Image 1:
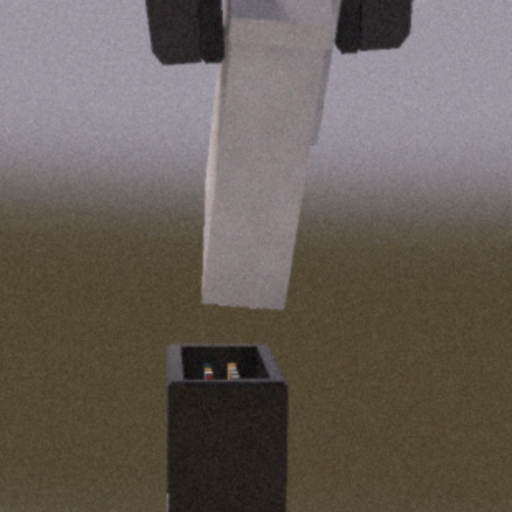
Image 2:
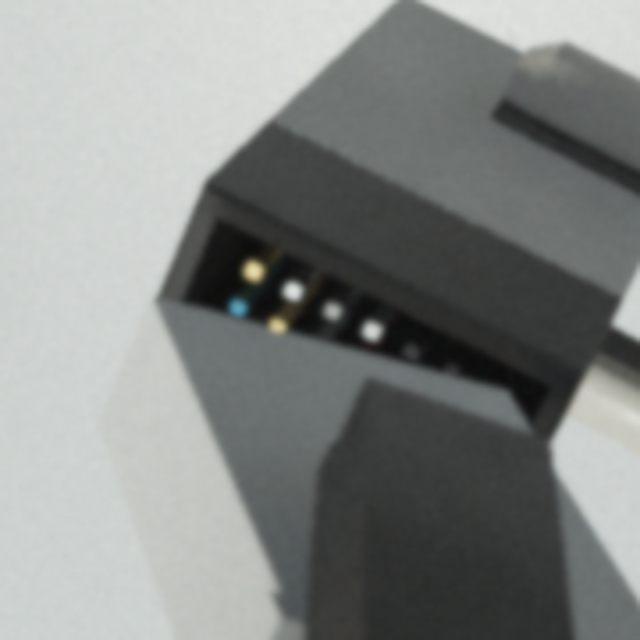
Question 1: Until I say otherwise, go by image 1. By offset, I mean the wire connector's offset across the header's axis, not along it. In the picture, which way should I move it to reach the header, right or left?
left

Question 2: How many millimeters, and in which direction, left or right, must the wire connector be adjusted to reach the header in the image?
1.9 mm, left

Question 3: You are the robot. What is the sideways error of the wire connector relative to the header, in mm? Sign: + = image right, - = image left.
+1.9 mm

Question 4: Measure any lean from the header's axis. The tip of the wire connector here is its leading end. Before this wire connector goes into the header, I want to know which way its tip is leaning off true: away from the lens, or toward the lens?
Away from the lens

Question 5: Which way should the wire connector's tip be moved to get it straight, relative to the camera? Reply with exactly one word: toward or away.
toward

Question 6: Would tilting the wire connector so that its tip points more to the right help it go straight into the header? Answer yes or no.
yes

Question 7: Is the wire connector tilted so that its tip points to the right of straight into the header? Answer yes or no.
no

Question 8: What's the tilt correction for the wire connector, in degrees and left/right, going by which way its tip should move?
5.6° right
